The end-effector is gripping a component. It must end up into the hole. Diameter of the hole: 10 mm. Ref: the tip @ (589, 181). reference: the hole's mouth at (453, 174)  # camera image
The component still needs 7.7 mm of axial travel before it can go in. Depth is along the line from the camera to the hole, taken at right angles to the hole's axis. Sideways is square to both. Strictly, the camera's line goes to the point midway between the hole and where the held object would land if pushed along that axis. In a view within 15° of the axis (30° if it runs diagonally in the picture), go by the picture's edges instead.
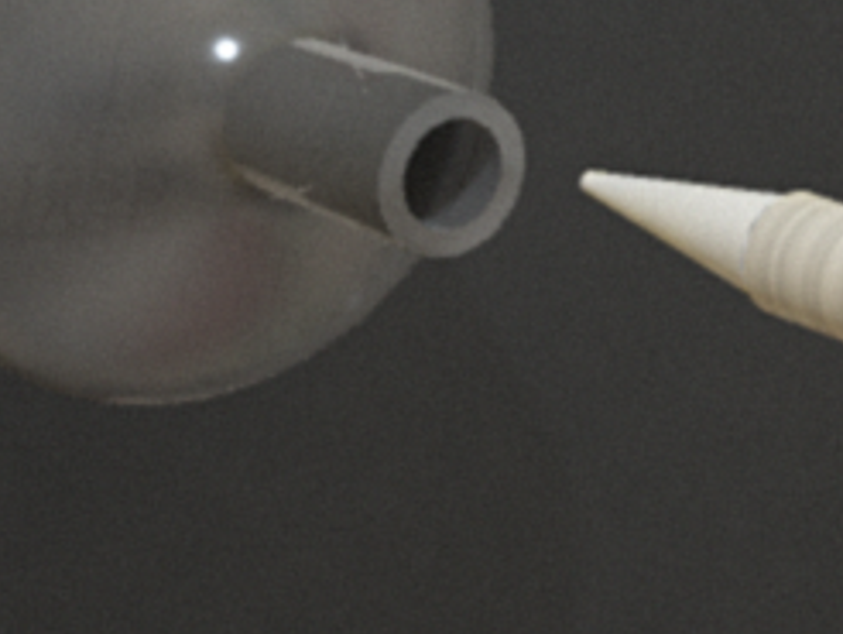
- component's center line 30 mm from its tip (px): (821, 263)
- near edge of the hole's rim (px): (408, 158)
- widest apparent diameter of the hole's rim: 118 px
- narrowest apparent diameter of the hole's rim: 93 px
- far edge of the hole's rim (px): (497, 189)
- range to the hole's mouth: 19.8 cm
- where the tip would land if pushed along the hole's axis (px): (537, 163)
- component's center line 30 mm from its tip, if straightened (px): (821, 263)

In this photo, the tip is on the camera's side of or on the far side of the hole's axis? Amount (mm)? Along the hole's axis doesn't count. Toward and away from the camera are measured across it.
far side, 8 mm

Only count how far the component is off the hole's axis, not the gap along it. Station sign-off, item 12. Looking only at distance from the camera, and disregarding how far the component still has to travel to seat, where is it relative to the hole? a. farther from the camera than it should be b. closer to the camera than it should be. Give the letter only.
a
